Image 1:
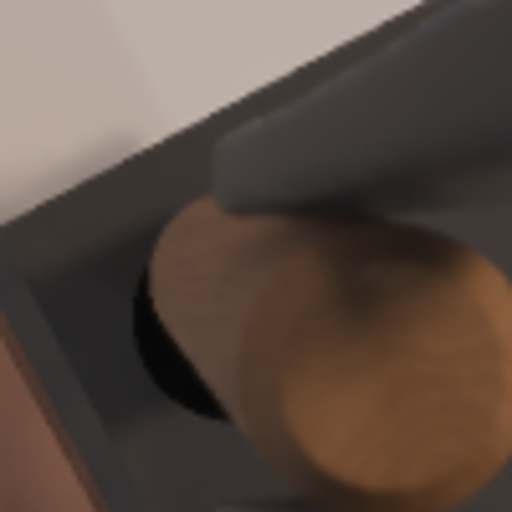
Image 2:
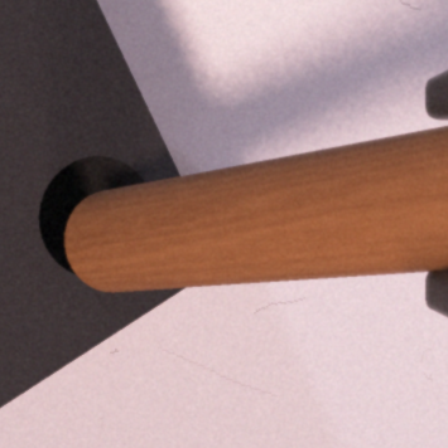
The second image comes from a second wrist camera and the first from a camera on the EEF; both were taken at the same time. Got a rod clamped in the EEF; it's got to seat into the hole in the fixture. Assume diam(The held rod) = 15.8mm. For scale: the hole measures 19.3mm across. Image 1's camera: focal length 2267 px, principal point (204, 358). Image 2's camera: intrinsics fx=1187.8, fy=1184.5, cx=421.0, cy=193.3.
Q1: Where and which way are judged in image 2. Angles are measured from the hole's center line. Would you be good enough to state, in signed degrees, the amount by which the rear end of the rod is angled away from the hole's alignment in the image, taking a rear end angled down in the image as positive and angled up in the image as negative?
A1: -7°
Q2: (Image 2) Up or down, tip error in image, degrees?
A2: Down 7°
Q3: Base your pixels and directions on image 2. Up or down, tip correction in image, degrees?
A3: Up 7°
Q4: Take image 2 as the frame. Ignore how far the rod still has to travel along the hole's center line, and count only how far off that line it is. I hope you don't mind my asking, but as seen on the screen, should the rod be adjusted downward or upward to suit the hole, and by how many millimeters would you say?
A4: Upward, 3.7 mm
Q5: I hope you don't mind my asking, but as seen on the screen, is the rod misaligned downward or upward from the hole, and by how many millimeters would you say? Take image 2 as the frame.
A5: Downward, 3.7 mm
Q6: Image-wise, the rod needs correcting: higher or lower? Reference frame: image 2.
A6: Higher
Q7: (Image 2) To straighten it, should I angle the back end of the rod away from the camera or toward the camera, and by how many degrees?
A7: Toward the camera, 4 degrees
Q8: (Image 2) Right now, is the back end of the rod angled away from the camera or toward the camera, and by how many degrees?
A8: Away from the camera, 4 degrees
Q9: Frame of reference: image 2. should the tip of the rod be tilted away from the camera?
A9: yes
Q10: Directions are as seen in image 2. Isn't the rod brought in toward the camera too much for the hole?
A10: No
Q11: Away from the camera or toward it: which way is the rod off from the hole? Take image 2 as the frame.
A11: away
